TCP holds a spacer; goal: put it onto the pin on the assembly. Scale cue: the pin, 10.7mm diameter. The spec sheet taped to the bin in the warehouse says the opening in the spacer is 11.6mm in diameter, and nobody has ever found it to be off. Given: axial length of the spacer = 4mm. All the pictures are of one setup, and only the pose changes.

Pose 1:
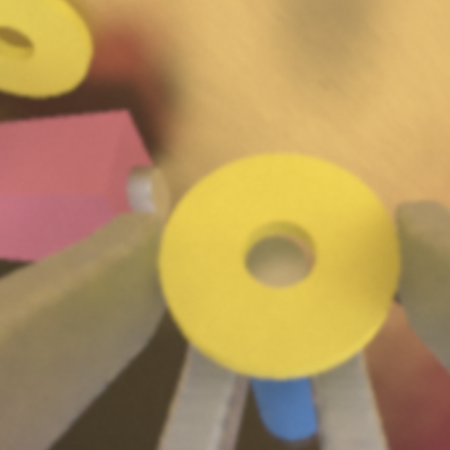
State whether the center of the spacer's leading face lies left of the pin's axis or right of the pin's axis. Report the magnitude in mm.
0.9 mm right
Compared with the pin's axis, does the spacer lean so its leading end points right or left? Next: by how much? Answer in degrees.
2° left
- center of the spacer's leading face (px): (280, 265)

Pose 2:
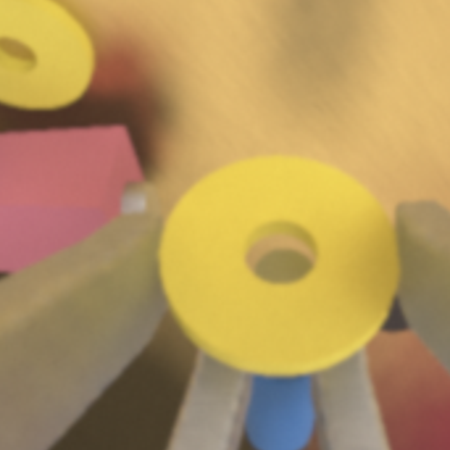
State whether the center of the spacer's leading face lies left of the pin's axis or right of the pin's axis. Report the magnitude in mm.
0.9 mm left
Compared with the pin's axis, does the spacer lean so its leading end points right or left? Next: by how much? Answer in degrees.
1° left
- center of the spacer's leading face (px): (279, 265)

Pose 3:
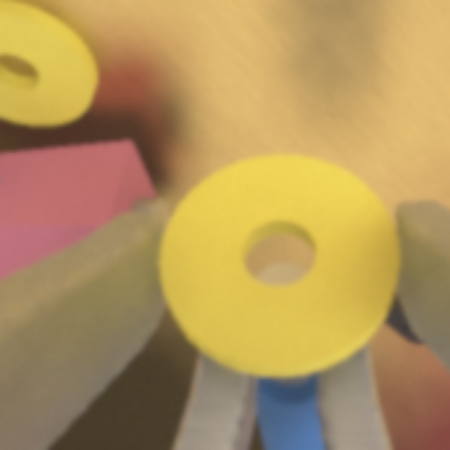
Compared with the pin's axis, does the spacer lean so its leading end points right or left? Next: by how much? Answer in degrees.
0°
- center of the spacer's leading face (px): (280, 265)

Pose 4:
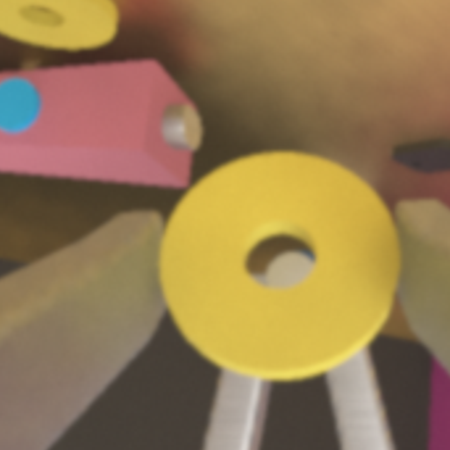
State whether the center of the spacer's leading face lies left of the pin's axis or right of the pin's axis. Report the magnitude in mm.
1.4 mm right
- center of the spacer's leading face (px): (280, 265)

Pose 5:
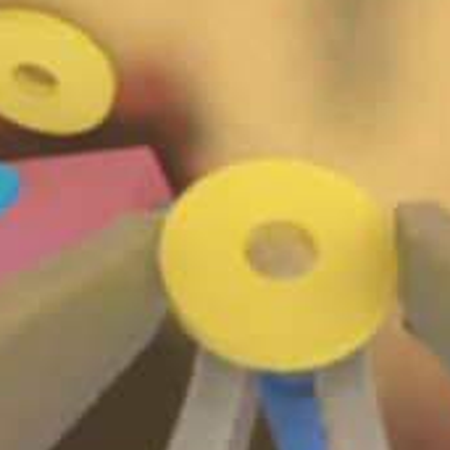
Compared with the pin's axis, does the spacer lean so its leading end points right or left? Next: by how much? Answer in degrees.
11° left
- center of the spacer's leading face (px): (278, 264)

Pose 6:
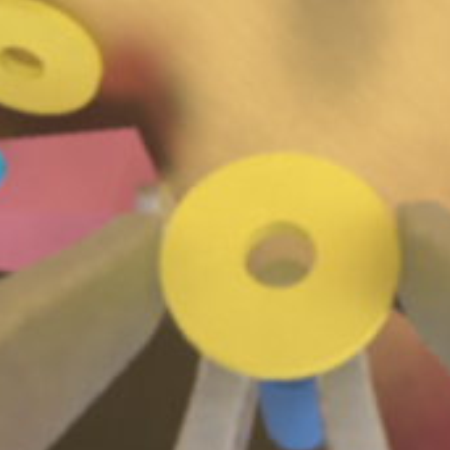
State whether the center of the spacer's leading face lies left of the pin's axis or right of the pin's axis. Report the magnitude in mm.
0.0 mm
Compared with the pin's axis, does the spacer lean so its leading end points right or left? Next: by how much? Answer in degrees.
0°
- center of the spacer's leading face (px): (280, 265)

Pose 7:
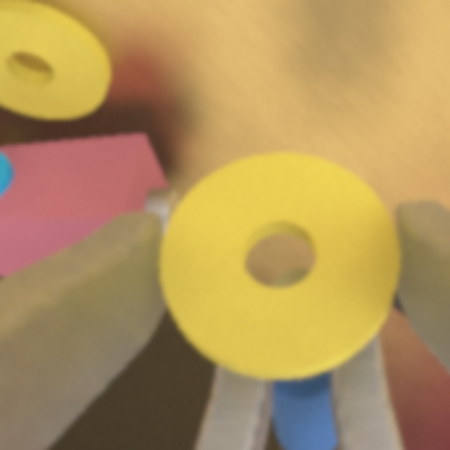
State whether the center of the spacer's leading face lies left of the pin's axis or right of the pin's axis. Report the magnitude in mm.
2.6 mm left
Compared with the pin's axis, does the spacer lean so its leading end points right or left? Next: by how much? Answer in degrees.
0°
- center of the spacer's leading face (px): (280, 265)

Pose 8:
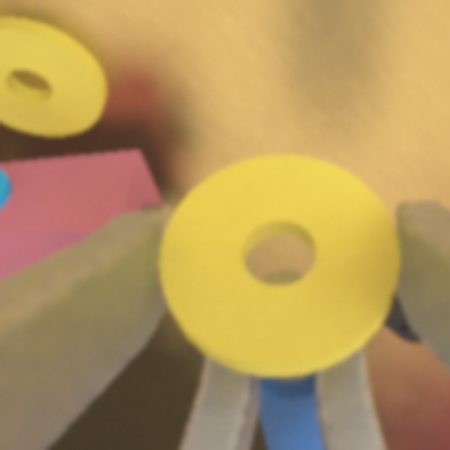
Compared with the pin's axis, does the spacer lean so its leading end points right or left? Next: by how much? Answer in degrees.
0°
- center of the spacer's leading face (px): (280, 265)
